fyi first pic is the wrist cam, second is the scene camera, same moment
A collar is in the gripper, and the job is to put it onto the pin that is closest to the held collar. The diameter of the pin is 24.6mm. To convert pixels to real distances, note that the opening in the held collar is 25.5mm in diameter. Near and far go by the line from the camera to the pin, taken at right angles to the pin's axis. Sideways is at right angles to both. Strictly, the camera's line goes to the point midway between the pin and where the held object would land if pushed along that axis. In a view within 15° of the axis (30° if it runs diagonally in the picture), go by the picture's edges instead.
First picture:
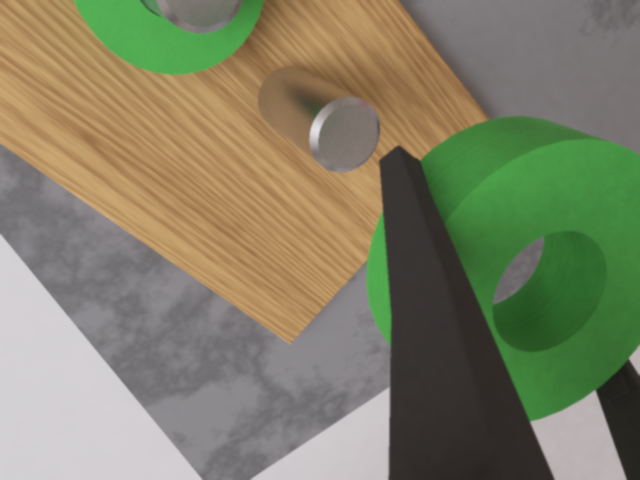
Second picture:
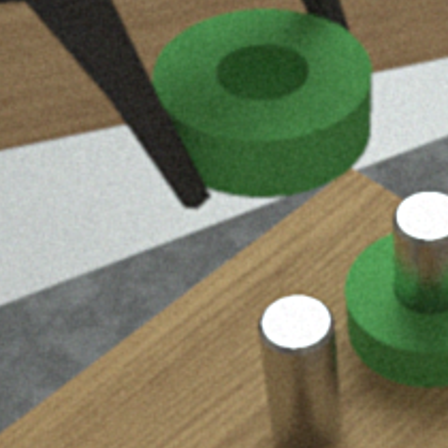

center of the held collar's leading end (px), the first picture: [493, 253]
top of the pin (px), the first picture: [348, 137]
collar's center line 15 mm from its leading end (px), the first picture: [535, 282]
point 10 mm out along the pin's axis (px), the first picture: [362, 146]
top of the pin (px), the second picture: [295, 321]
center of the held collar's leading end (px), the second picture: [265, 129]
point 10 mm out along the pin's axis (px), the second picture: [293, 300]
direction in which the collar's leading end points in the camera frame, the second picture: [0.00, 0.68, 0.73]
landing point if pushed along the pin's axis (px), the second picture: [285, 316]
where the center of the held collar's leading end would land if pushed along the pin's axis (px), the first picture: [340, 147]
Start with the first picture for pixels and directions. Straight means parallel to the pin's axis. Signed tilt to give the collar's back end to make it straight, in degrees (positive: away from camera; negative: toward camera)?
+5°
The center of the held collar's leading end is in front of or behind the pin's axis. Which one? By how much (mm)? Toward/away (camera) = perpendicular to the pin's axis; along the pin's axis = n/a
0 mm
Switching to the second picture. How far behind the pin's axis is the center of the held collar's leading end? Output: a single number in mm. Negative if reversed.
+3
